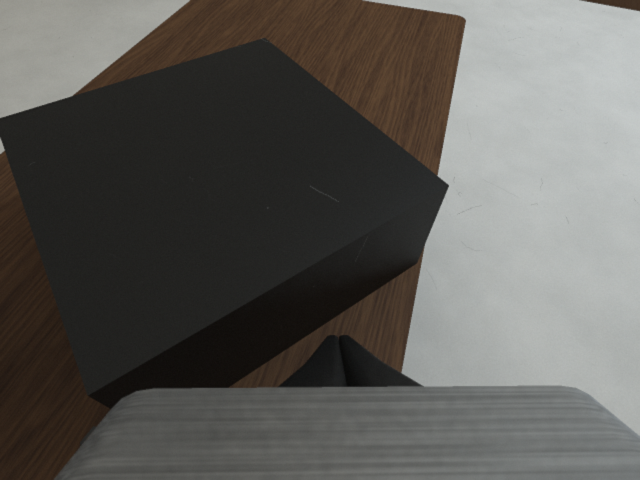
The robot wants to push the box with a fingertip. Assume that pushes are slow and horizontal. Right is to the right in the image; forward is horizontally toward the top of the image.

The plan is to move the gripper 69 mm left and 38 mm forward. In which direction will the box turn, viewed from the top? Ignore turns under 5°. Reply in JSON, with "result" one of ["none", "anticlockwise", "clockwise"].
{"result": "clockwise"}
